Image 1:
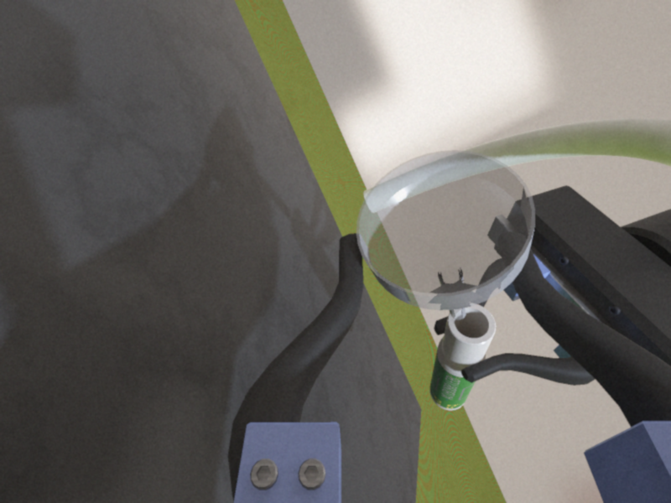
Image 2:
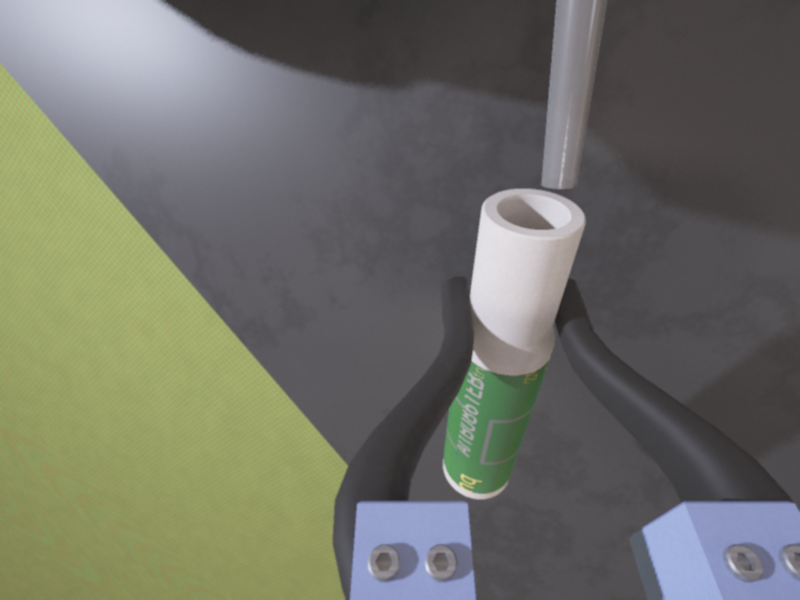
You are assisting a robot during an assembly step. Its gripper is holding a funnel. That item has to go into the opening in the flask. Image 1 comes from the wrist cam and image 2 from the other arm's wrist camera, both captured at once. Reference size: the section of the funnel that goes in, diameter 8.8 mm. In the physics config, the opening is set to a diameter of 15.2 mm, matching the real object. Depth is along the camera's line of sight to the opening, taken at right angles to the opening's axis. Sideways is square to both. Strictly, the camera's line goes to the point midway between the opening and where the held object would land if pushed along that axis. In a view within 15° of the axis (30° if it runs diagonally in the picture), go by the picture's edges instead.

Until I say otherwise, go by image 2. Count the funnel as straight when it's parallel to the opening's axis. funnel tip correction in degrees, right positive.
-7
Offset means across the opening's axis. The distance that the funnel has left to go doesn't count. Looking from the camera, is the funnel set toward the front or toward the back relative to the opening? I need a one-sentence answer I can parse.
It is set toward the back.
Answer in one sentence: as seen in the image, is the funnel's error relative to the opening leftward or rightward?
Its error is rightward.
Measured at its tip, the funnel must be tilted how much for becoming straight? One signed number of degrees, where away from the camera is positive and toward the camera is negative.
+12°
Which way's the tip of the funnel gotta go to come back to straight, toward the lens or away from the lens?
Away
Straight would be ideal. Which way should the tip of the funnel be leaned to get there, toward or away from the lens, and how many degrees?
Away from the lens, 12°
